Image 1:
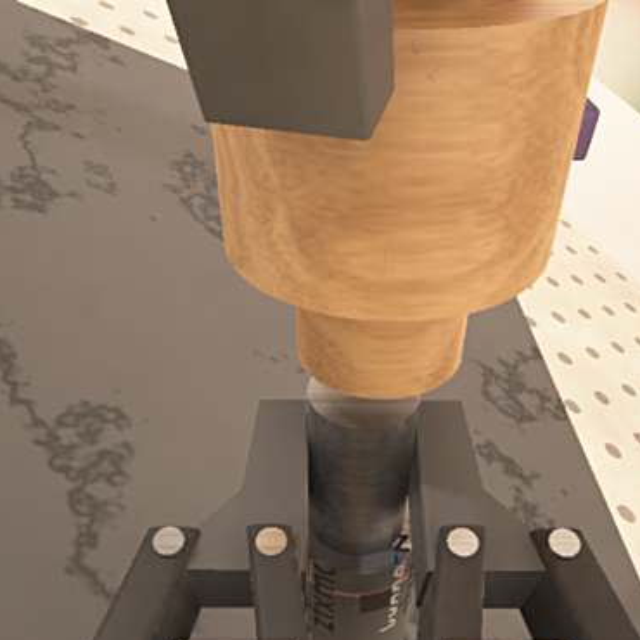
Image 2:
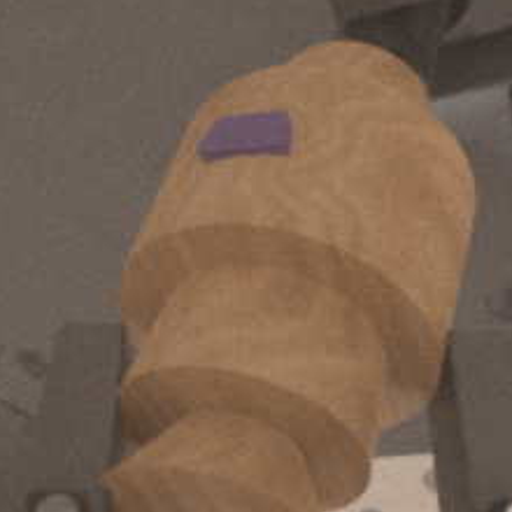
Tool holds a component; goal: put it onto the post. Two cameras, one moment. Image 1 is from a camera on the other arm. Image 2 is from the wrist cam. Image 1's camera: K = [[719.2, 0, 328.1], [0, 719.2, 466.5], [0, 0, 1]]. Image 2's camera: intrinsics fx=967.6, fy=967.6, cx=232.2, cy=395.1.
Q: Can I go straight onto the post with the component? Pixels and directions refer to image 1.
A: Not yet. Shift the component 1.9 mm left and 1.7 mm to the near side. Then guide it straight on.

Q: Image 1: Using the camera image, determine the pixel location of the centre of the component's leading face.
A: (379,350)

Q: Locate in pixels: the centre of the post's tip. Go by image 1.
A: (363,390)

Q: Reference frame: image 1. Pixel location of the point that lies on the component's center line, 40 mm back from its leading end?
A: (395,63)

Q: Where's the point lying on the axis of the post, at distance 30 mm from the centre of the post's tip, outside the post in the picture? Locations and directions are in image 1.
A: (374,211)

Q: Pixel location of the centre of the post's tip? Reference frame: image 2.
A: (371,92)

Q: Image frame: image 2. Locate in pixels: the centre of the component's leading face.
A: (351,109)

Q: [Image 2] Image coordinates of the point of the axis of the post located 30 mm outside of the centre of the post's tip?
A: (335,220)

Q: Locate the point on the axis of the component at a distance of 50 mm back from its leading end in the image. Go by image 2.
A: (270,354)

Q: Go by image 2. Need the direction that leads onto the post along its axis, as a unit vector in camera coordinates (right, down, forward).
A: [0.26, -0.80, 0.55]

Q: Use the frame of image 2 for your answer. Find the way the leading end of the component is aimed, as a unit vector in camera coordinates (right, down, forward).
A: [0.28, -0.80, 0.53]

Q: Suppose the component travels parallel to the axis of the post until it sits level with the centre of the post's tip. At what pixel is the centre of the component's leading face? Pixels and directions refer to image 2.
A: (359,82)

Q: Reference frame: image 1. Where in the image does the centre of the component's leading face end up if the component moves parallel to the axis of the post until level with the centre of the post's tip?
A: (376,384)

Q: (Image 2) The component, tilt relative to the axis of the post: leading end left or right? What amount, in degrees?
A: Right, 1°

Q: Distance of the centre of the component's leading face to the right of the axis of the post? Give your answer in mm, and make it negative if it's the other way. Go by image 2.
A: -2.3

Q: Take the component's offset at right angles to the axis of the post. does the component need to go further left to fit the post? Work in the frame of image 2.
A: no
